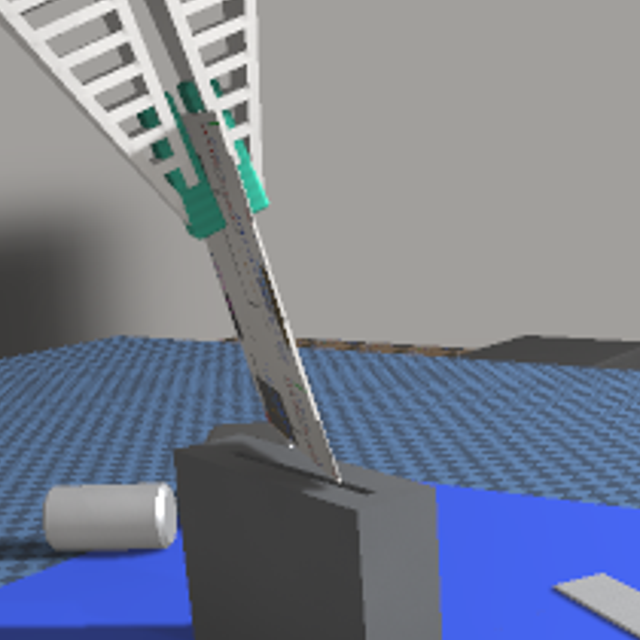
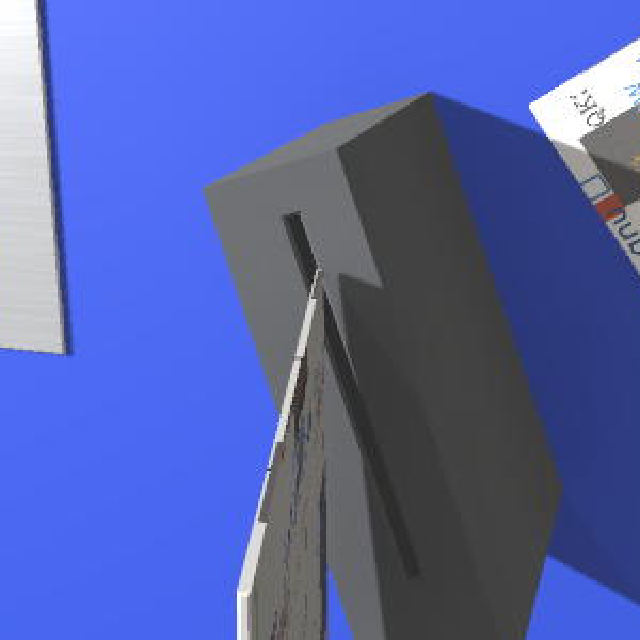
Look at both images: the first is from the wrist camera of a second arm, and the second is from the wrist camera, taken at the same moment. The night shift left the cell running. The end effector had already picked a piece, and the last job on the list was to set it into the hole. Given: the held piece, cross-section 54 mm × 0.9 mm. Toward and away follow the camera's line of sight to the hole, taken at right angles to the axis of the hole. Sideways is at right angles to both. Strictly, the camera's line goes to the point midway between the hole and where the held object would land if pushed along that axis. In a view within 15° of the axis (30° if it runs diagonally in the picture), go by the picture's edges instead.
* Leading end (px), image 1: [301, 450]
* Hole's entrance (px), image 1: [297, 471]
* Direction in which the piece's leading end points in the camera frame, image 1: [0.27, 0.90, 0.34]
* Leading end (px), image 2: [322, 452]
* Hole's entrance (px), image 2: [352, 397]
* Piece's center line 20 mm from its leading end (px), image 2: [313, 517]
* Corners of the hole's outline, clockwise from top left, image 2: [286, 220], [299, 217], [419, 575], [405, 576]
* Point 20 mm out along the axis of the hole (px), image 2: [306, 460]
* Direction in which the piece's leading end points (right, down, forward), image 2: [0.10, -0.06, 0.99]
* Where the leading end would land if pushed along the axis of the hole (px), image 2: [329, 443]
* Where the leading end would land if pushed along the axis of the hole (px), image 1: [302, 461]

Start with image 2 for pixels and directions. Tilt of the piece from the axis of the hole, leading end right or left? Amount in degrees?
11° left

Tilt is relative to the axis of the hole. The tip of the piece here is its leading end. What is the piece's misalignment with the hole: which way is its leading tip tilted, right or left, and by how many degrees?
Left, 11 degrees

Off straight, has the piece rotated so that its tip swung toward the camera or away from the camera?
Away from the camera

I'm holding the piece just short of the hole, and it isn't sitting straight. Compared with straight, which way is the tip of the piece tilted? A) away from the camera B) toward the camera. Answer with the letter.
A

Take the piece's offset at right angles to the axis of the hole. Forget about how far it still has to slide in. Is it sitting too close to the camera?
No

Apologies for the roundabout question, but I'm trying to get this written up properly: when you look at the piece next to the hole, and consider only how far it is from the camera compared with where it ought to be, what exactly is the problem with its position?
It's too far from the camera

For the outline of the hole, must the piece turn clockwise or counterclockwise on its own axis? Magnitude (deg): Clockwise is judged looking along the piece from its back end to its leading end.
18° counterclockwise

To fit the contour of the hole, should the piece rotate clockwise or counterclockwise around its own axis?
Counterclockwise

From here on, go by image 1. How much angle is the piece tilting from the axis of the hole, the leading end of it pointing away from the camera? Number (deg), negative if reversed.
8
